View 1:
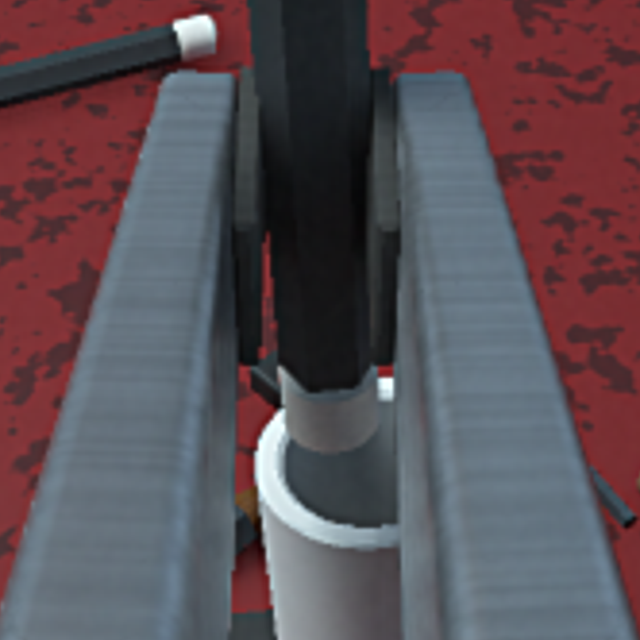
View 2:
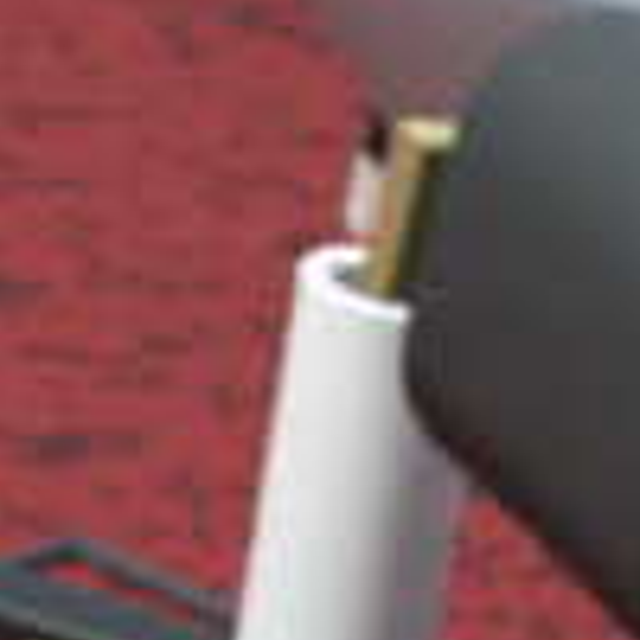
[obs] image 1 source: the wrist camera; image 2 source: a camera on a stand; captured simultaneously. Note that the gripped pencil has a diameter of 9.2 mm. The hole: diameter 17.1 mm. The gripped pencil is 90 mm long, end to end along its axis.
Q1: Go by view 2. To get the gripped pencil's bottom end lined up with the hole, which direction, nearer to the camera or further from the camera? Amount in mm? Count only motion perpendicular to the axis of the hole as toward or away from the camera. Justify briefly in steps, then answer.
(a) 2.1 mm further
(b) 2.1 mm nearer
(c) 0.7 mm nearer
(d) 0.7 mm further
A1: View 2: leading end at (385, 234), hole at (401, 282)
View 1: leading end at (332, 423), hole at (368, 456)
Let g be the gap along the axis, d the offset away from view 2's camera, and s the offset to the right in view 2
s ≈ -2.7 mm
In view 2 it looks 4.9 mm out along the axis: 0.95 g + 0.32 d = 4.9
In view 1 it looks -3.4 mm across the axis (right is positive): 0.49 d + 0.87 s = -3.4
Solving: g = 5.9 mm, d = -2.1 mm
Final answer: a
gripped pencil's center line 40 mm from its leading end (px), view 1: (312, 90)
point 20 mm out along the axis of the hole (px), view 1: (362, 315)
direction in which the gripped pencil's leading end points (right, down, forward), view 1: [0.04, 0.86, 0.51]
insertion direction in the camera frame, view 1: [0.05, 0.86, 0.51]
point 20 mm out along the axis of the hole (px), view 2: (431, 115)
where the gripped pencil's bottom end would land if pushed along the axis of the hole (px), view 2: (376, 283)
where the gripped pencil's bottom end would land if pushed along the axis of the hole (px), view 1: (334, 461)
